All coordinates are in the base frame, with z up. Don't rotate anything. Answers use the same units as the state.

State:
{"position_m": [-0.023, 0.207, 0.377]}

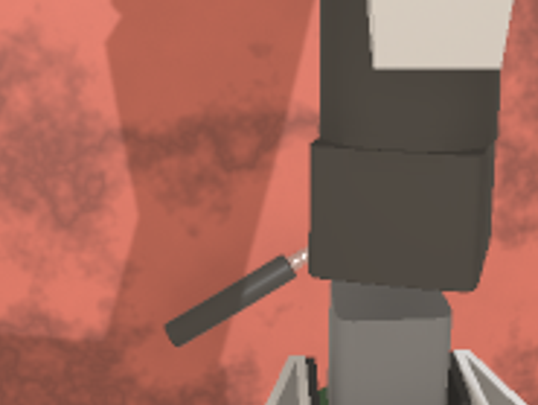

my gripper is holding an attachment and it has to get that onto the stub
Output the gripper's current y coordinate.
0.207
